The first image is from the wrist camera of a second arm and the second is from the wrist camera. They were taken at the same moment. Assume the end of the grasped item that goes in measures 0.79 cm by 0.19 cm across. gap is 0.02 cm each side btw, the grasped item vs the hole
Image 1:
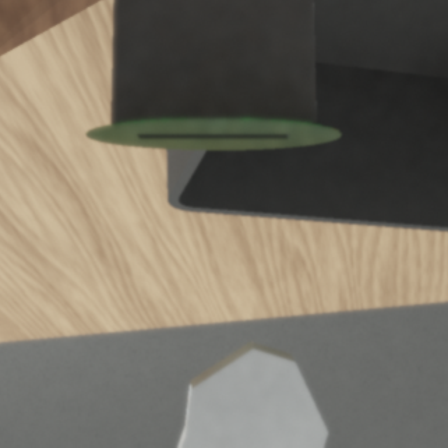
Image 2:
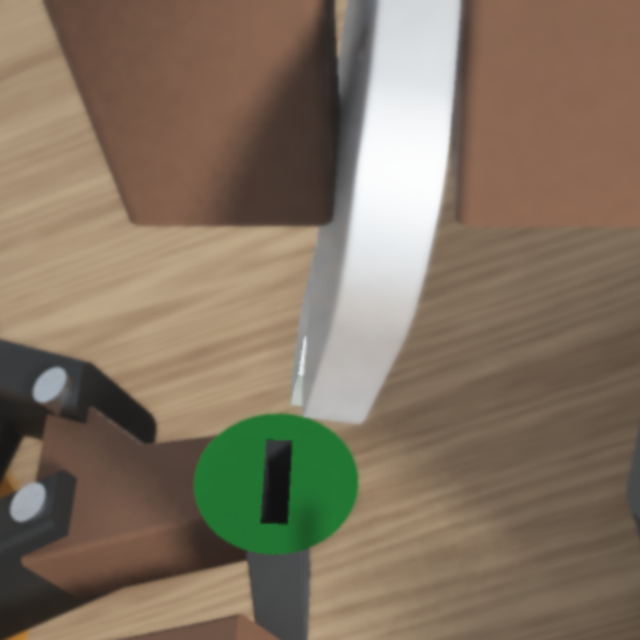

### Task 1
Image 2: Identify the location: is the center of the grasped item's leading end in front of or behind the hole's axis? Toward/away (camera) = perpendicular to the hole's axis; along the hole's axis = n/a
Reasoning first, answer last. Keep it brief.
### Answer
Image 2: tip at [305, 371], hole at [276, 481]
Image 1: tip at [272, 351], hole at [213, 135]
Let g be the gap along the axis, d the offset away from image 2's camera, and s the offset to the right in image 2
s ≈ 2.7 mm
In image 2 it looks 8.4 mm out along the axis: 0.51 g + 0.86 d - 0.02 s = 8.4
In image 1 it looks 11.8 mm out along the axis: 0.99 g - 0.01 d + 0.12 s = 11.8
Solving: g = 11.6 mm, d = 2.9 mm
Answer: Behind
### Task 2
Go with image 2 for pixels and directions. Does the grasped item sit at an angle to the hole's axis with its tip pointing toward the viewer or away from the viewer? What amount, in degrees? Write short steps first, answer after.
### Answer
Tip at [305, 371]
30 mm back along its center line: [353, 198]
If it were straight, that would be at [298, 59]
The difference has a component of 119.1 px toward the viewer
At about 12.95 px/mm, that's 119.1 / 12.95 = 9.2 mm
Its rear end leans asin(9.2 / 30) = 18° that way, so its tip points away from the viewer
Answer: 18 degrees away
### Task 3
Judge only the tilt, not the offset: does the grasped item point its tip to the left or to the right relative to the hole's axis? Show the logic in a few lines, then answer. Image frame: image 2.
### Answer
Tip at [305, 371]
30 mm back along its center line: [353, 198]
If it were straight, that would be at [298, 59]
The difference has a component of 46.5 px to the right
At about 18.23 px/mm, that's 46.5 / 18.23 = 2.6 mm
Its rear end leans asin(2.6 / 30) = 5° that way, so its tip points to the left
Answer: Left
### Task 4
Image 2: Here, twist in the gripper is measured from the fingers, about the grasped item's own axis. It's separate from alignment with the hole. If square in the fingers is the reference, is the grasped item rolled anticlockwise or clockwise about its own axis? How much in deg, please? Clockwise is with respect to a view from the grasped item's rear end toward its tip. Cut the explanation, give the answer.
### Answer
5 degrees clockwise
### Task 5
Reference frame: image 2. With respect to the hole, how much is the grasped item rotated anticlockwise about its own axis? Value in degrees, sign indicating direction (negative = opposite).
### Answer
-3
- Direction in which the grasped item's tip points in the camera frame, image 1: [0.30, -0.95, 0.09]
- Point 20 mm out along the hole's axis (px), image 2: [267, 337]
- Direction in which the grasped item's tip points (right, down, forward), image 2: [-0.17, 0.23, 0.96]
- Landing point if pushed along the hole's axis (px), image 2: [307, 449]
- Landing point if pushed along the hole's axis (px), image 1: [270, 140]
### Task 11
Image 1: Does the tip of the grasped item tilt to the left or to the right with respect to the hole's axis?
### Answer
Right
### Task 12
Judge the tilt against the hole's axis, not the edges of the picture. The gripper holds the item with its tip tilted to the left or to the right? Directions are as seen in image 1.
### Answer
The tip is tilted to the right.
